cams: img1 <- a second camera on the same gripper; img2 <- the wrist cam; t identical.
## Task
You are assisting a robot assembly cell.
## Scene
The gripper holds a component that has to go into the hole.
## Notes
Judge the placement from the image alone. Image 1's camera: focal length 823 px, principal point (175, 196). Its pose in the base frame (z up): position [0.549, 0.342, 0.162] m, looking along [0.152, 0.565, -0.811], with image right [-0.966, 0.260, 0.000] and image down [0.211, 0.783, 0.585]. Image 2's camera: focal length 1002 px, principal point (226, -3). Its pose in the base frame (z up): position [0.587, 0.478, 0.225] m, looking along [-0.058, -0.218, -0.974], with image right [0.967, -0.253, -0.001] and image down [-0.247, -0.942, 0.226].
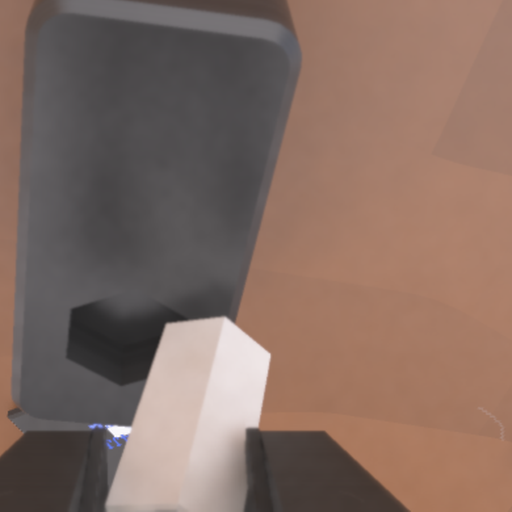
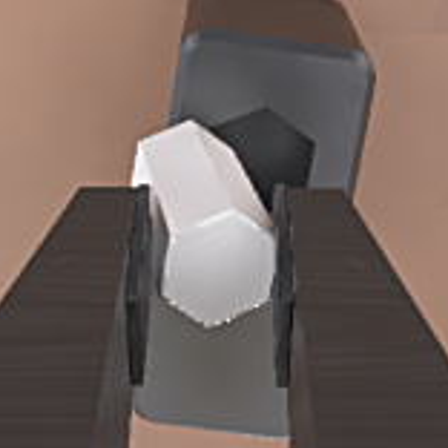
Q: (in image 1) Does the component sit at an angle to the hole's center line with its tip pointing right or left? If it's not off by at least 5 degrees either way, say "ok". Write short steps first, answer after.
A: Tip at (212, 358)
20 mm back along its center line: (181, 480)
If it were straight, that would be at (218, 488)
The difference has a component of 37.8 px left
At about 8.77 px/mm, that's 37.8 / 8.77 = 4.3 mm
Its back end leans asin(4.3 / 20) = 12° that way, so its tip points right
So: right
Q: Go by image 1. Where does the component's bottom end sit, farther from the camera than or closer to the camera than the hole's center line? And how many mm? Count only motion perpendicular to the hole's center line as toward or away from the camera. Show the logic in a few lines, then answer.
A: Image 1: tip at (212, 358), hole at (128, 340)
Image 2: tip at (181, 170), hole at (257, 164)
Let g be the gap along the axis, d the offset away from image 1's camera, and s the offset to the right in image 1
s ≈ 11.4 mm
In image 1 it looks 1.8 mm out along the axis: 0.72 g + 0.7 d - 0.05 s = 1.8
In image 2 it looks 0.0 mm out along the axis: 0.38 g - 0.92 d - 0.09 s = 0.0
Solving: g = 3.1 mm, d = 0.2 mm
So: farther, 0.2 mm
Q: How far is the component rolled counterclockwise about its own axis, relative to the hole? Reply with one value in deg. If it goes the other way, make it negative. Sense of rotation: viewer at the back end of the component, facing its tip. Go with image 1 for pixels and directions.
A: -2
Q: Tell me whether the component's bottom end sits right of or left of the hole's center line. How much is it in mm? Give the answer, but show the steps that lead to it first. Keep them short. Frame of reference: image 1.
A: Tip at (212, 358), hole at (128, 340)
Gap along the axis ≈ 3.1 mm
Pushed straight in, it lands at (211, 341)
Its miss has a component of 83.7 px right
Scale that way ≈ 7.32 px/mm
Offset = 83.7 / 7.32 = 11.4 mm
So: right, 11.4 mm
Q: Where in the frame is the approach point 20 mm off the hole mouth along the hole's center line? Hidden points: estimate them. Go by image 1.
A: (120, 464)
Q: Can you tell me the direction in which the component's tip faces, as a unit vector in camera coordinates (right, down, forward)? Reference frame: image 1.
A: [0.22, -0.54, 0.81]
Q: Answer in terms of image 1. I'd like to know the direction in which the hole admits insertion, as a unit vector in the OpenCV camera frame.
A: [0.00, -0.58, 0.81]
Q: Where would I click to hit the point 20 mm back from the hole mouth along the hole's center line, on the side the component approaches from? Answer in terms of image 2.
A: (261, 223)
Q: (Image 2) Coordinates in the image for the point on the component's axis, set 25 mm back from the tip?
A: (215, 254)
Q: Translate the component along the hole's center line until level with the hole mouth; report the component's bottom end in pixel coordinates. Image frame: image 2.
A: (181, 162)
